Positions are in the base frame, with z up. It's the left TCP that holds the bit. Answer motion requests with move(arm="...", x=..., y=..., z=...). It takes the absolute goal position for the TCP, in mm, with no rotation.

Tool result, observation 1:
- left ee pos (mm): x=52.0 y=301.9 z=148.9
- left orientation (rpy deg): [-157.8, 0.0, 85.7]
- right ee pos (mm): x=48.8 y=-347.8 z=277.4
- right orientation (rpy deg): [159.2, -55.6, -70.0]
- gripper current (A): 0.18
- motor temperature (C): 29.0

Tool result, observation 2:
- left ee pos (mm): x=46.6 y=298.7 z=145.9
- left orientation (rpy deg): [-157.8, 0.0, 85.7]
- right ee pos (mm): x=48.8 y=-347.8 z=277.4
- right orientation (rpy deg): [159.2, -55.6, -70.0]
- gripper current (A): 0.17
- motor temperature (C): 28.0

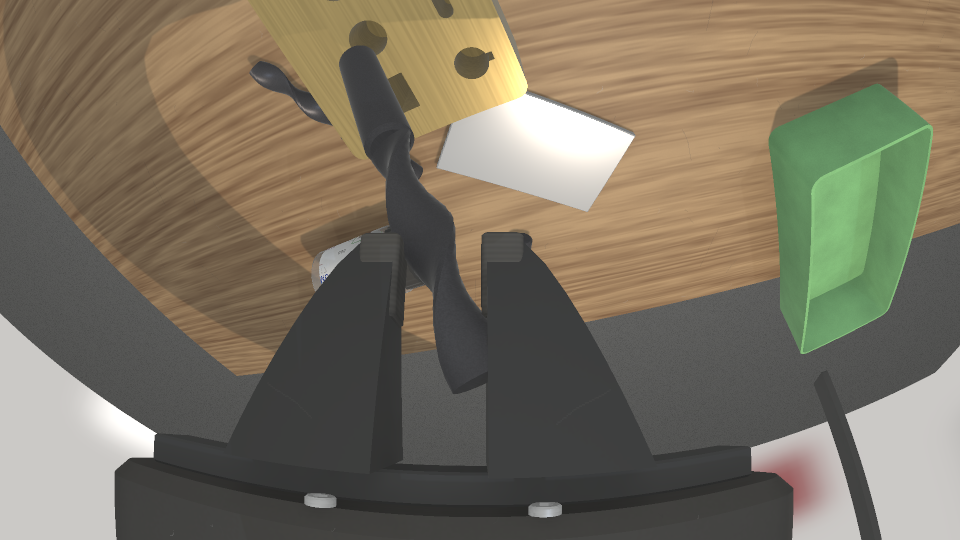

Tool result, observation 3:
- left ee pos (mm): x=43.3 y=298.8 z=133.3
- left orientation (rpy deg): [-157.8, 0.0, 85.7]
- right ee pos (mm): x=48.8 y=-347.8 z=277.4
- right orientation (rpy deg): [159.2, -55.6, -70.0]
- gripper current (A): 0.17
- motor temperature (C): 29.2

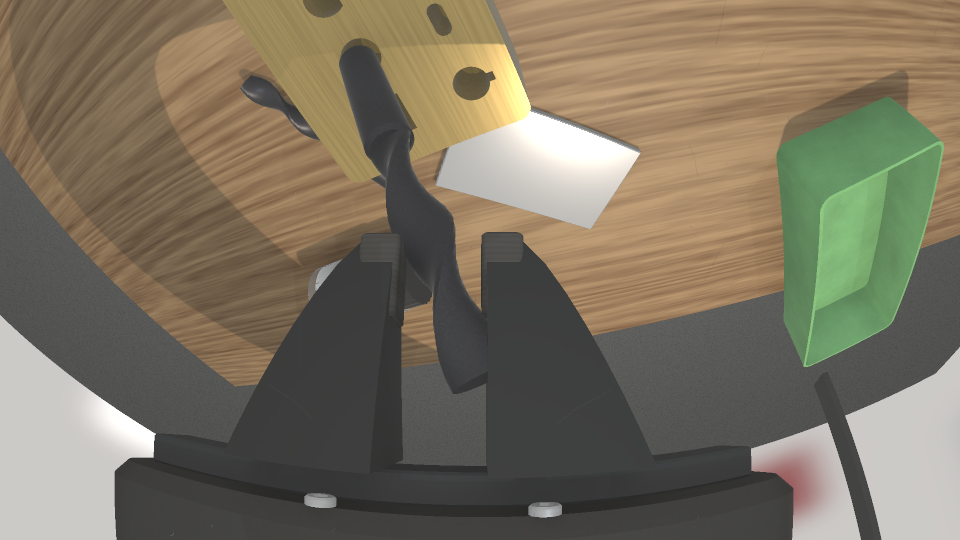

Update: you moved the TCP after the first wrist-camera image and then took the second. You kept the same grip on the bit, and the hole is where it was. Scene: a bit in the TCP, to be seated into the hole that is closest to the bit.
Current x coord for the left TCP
43.3 mm
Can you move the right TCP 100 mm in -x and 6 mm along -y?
move(arm="right", x=-51.2, y=-353.8, z=277.4)
